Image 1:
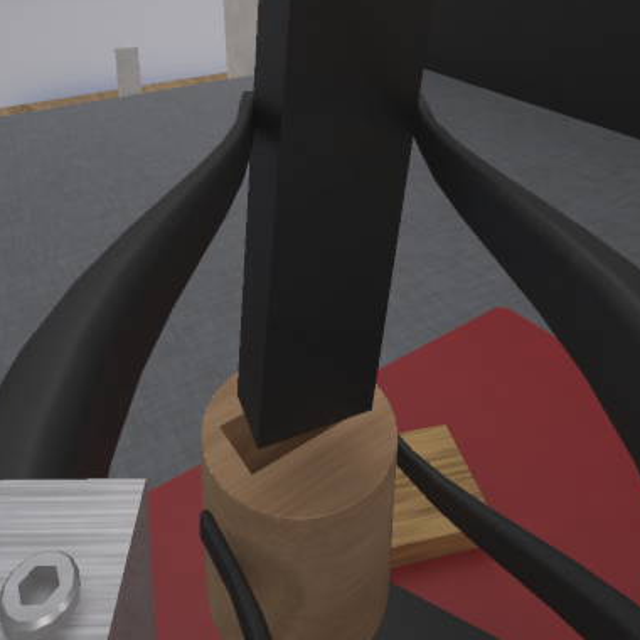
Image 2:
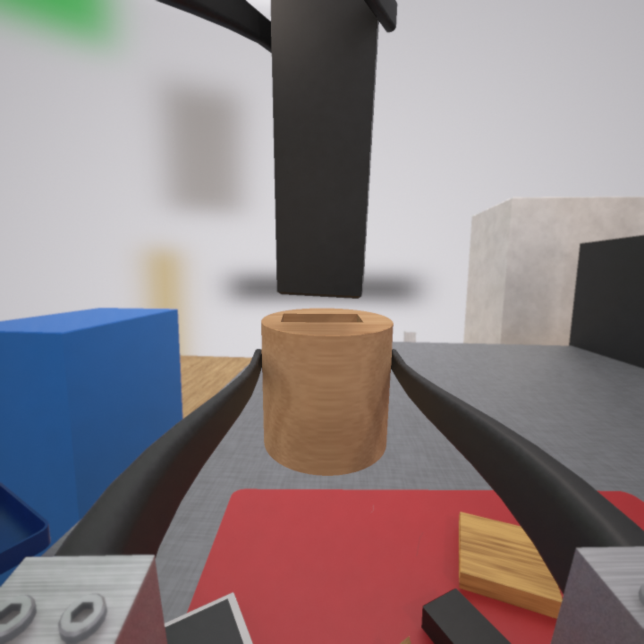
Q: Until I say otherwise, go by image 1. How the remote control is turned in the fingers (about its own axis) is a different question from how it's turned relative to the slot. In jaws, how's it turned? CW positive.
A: -23°
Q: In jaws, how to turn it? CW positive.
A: +23°
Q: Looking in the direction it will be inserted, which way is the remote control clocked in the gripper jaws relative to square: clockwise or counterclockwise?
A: Counterclockwise
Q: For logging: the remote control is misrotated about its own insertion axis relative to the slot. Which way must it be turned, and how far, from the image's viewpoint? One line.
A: counterclockwise 11 degrees
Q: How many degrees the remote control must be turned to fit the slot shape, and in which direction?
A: 11° counterclockwise
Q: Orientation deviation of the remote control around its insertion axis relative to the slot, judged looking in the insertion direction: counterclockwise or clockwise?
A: clockwise
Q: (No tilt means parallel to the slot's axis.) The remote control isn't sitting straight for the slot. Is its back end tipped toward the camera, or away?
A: Toward
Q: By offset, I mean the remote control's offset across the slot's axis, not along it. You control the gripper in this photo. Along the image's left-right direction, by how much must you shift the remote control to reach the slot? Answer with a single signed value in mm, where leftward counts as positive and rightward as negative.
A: +4.5 mm
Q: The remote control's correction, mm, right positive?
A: -4.5 mm
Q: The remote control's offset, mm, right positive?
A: 4.5 mm
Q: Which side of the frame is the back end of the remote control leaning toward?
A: Right
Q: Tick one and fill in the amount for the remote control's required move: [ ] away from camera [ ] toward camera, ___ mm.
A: Away from camera, 7.2 mm
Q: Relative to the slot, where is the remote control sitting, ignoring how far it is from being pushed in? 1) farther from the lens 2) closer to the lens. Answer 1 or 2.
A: 2
